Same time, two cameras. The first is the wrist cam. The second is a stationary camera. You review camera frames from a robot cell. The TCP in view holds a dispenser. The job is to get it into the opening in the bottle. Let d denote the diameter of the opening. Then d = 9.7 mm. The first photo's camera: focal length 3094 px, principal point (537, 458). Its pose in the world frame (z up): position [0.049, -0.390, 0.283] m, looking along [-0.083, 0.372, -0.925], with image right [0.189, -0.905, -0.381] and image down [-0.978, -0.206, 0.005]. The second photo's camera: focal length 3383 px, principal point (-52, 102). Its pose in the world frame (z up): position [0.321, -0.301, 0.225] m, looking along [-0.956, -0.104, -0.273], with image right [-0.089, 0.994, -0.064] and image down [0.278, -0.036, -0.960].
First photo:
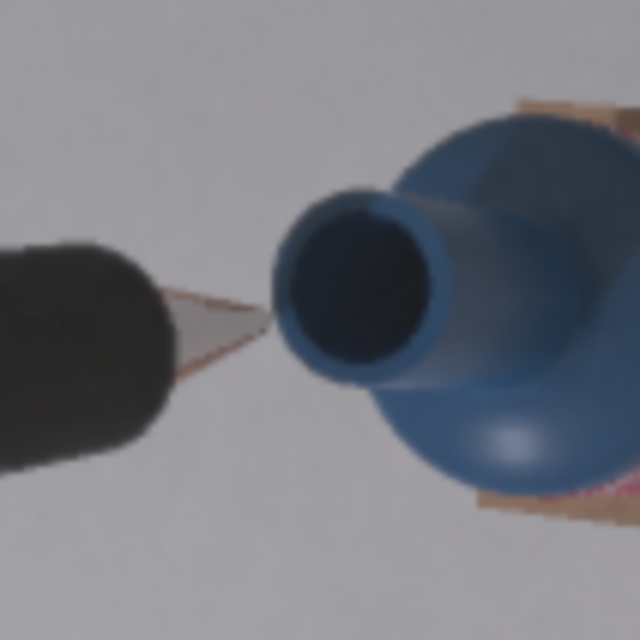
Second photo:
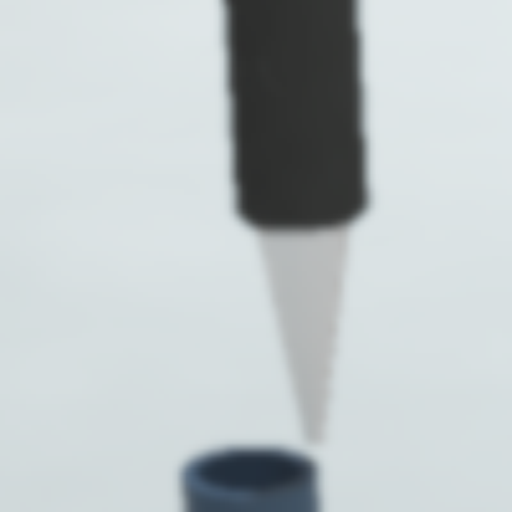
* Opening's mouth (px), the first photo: (360, 287)
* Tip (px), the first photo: (260, 321)
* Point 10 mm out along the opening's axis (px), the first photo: (286, 280)
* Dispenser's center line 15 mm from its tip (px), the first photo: (139, 339)
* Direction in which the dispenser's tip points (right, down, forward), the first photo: [0.38, -0.11, 0.92]
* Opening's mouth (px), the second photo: (249, 470)
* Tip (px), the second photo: (314, 443)
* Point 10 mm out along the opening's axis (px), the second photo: (245, 364)
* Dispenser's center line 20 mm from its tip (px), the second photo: (302, 224)
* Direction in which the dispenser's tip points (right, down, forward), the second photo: [0.07, 0.98, 0.17]
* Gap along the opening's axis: 1.1 mm
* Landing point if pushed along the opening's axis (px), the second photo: (314, 455)
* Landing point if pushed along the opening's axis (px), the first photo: (269, 321)
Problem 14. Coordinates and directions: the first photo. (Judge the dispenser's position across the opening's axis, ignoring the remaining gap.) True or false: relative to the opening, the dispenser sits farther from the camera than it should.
True
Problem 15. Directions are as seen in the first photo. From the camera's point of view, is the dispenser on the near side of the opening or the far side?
The far side.
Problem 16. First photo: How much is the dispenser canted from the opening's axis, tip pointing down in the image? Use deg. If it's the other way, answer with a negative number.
-6
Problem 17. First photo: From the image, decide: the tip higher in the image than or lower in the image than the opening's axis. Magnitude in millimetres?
2.6 mm lower
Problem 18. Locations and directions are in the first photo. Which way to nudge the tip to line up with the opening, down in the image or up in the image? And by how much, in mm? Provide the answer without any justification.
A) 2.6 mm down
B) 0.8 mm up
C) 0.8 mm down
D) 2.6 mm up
D
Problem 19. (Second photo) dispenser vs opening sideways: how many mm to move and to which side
5.8 mm, left
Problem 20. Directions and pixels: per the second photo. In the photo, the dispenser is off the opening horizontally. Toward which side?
The right side
